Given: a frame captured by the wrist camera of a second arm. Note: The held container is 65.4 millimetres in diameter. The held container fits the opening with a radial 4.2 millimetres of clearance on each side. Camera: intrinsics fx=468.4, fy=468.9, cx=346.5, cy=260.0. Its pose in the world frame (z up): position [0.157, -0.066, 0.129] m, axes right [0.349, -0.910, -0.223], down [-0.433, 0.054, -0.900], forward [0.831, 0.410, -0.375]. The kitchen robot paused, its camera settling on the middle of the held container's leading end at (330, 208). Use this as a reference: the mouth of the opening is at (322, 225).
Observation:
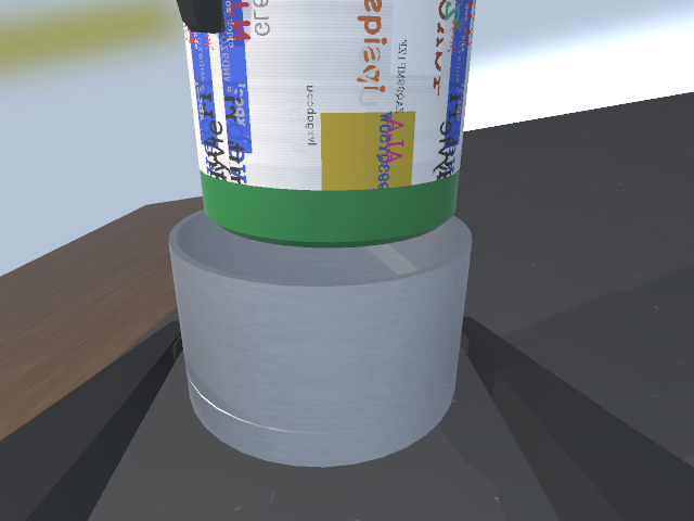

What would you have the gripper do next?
It's lined up and straight, so slide it straight in.
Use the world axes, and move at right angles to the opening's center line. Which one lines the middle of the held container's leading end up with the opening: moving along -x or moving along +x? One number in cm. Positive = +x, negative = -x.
-0.34
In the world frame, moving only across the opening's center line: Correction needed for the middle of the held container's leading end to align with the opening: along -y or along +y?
+y
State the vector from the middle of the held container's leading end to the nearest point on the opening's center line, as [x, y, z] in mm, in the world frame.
[-3.4, 0.9, 0.5]
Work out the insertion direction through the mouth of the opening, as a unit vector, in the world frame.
[-0.10, 0.21, -0.97]
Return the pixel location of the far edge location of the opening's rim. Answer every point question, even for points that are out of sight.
(323, 192)
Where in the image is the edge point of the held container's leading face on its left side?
(216, 208)
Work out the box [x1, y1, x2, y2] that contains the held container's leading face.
[213, 182, 446, 247]
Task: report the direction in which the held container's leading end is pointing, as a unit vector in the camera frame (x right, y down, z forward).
[-0.01, 0.93, 0.38]
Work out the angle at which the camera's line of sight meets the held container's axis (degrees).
74 deg
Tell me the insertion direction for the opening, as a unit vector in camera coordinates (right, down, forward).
[-0.01, 0.93, 0.37]
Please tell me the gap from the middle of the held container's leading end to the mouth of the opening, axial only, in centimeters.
0.39 cm
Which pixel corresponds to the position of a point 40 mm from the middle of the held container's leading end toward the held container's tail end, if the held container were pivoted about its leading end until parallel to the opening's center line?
(330, 44)
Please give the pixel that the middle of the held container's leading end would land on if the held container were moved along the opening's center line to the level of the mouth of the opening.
(330, 222)
